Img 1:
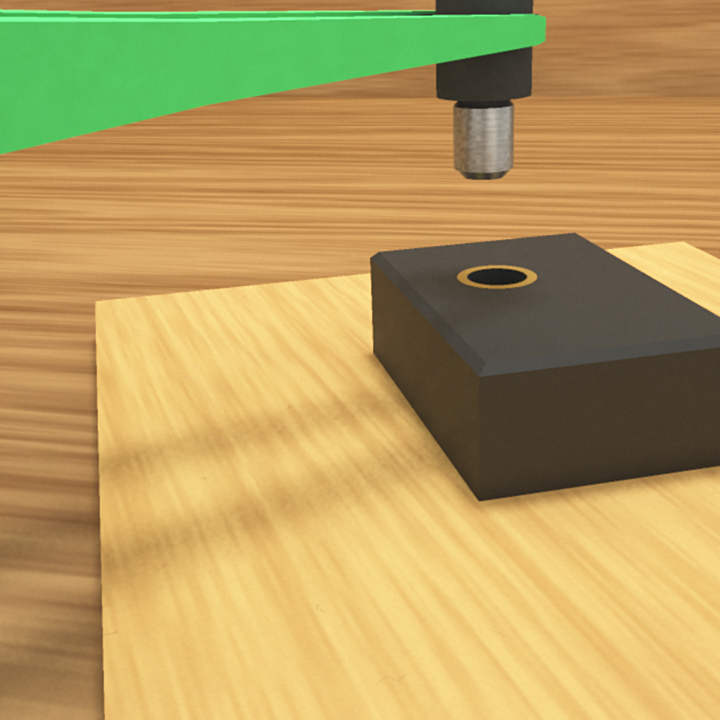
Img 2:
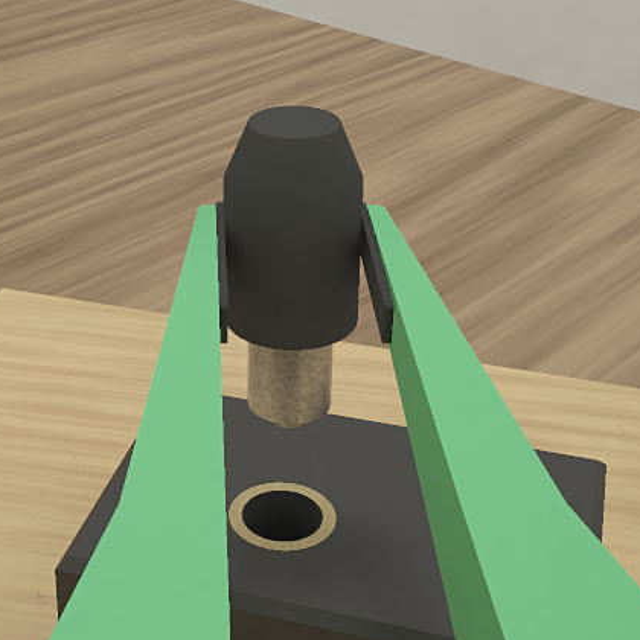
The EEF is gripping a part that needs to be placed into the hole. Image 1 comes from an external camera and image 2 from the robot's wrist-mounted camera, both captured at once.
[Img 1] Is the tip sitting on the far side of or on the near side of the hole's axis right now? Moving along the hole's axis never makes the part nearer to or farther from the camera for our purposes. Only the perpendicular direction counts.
near side
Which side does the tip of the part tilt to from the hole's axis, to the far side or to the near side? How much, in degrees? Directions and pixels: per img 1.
near side, 1 degree
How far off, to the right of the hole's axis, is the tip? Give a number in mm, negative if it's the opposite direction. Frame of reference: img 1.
-2.6
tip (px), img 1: [483, 176]
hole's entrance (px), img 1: [497, 276]
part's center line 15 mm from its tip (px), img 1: [483, 89]
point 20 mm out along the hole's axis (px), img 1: [498, 169]
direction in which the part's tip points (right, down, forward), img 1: [0.04, 0.94, 0.34]
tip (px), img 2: [289, 411]
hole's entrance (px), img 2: [282, 515]
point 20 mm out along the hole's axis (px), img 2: [286, 392]
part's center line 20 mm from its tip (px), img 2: [291, 273]
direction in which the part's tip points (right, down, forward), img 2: [0.02, 0.90, 0.44]
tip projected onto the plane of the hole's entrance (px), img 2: [284, 531]
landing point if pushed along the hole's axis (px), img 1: [482, 280]
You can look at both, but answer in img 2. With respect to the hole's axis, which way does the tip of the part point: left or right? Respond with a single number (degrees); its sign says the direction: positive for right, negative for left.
1
